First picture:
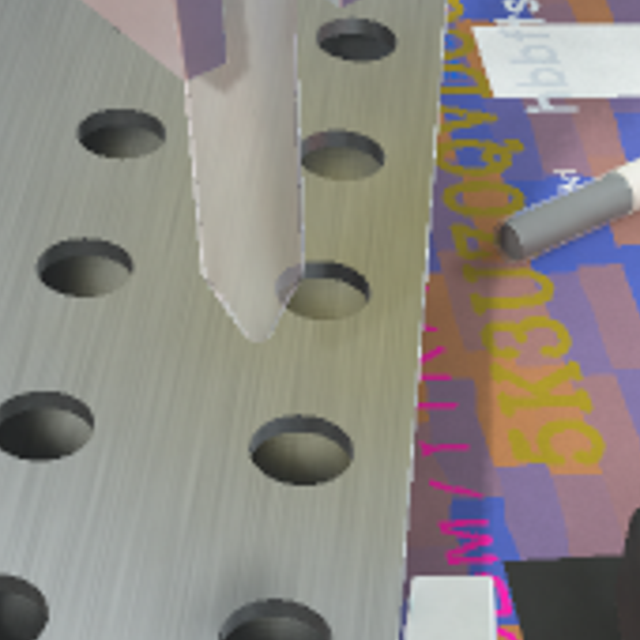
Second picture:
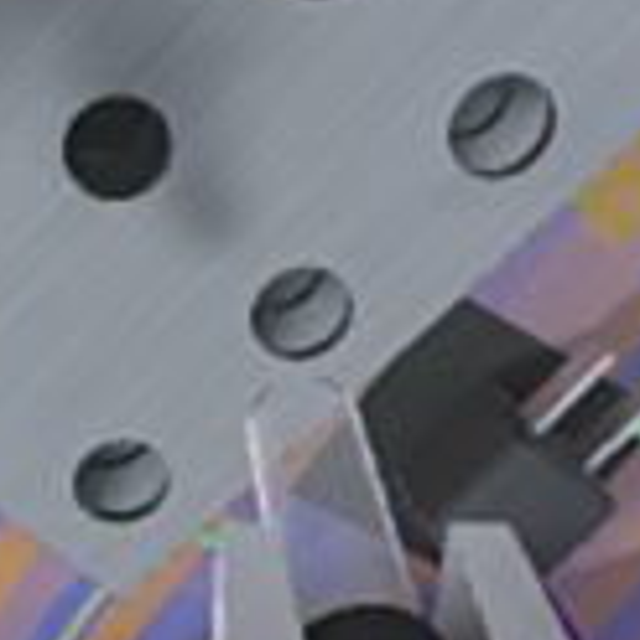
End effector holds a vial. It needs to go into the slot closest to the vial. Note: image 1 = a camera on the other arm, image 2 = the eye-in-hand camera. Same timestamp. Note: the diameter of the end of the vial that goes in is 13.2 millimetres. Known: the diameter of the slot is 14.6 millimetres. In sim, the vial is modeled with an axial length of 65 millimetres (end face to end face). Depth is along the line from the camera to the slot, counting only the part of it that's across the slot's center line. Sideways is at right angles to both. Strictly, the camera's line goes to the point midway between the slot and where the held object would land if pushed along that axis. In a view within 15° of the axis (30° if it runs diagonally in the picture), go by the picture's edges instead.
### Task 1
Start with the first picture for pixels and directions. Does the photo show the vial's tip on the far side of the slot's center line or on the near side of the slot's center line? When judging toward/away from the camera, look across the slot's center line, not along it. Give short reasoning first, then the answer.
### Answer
The first picture: tip at (257, 333), slot at (301, 449)
The second picture: tip at (290, 376), slot at (301, 314)
Let g be the gap along the axis, d the offset away from the first picture's camera, and s the offset to the right in the first picture
s ≈ -6.6 mm
In the first picture it looks 14.7 mm out along the axis: 0.74 g + 0.68 d + 0.01 s = 14.7
In the second picture it looks -4.9 mm across the axis (right is positive): 0.93 d + 0.36 s = -4.9
Solving: g = 22.4 mm, d = -2.7 mm
=> Near side
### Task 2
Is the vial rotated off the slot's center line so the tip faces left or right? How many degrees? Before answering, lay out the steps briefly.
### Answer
Tip at (257, 333)
30 mm back along its center line: (246, 151)
If it were straight, that would be at (265, 141)
The difference has a component of 18.2 px left
At about 8.37 px/mm, that's 18.2 / 8.37 = 2.2 mm
Its back end leans asin(2.2 / 30) = 4° that way, so its tip points right
=> Right, 4°
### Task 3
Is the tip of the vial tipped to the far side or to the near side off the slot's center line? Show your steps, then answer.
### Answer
Tip at (257, 333)
30 mm back along its center line: (246, 151)
If it were straight, that would be at (265, 141)
The difference has a component of 10.4 px to the near side
At about 4.76 px/mm, that's 10.4 / 4.76 = 2.2 mm
Its back end leans asin(2.2 / 30) = 4° that way, so its tip points to the far side
=> Far side
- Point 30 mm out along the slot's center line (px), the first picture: (311, 278)
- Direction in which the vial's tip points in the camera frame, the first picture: [-0.02, 0.67, 0.74]
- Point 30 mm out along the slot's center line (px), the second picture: (357, 418)
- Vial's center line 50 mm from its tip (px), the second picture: (350, 617)
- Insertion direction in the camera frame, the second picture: [-0.10, -0.51, 0.86]
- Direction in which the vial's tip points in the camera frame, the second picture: [0.00, -0.52, 0.85]
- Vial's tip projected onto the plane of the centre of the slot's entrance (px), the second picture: (254, 301)
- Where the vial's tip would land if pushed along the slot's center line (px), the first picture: (253, 460)
